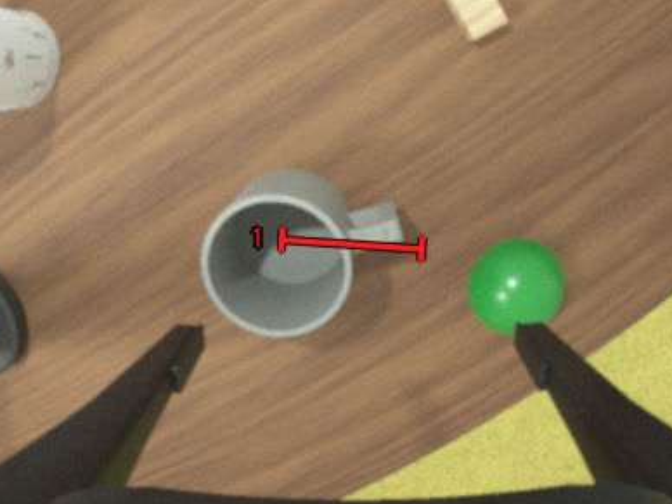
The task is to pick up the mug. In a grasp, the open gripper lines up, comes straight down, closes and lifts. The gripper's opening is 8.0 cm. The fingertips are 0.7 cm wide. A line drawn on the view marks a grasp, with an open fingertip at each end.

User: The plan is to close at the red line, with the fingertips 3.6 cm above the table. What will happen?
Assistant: It's held firmly, and lifts cleanly.
